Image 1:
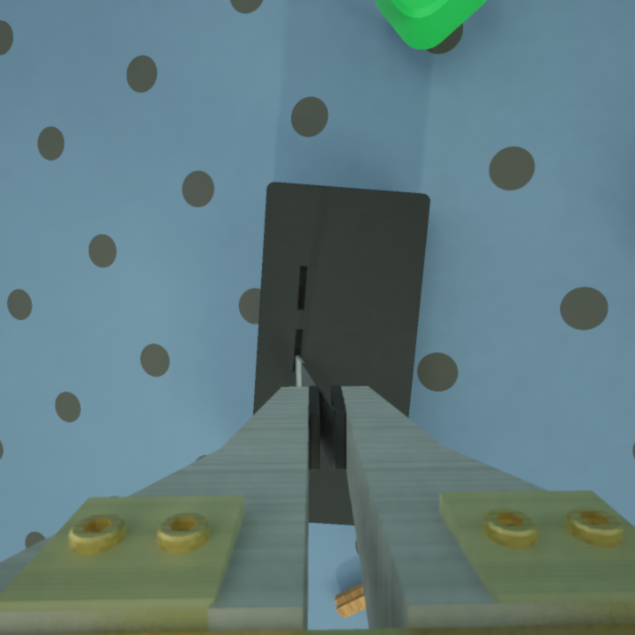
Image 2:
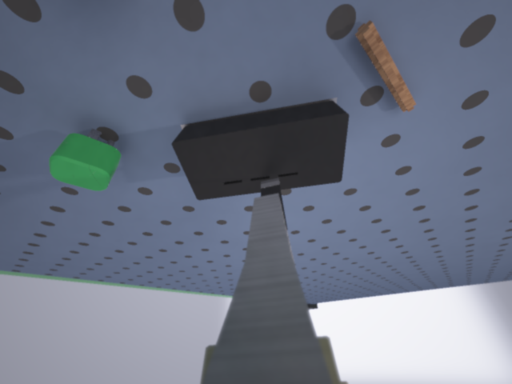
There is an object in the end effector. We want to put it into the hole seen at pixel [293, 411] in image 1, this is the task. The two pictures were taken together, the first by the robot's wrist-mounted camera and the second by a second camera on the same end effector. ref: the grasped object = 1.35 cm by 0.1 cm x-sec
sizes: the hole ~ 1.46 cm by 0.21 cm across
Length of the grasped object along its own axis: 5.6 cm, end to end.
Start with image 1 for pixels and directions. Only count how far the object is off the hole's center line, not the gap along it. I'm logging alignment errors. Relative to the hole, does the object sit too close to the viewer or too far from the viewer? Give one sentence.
It sits too close to the viewer.
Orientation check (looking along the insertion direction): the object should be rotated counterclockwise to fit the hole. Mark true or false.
False
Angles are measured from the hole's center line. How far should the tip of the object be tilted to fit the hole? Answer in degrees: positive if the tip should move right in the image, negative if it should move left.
+10°
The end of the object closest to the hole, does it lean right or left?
It leans left.
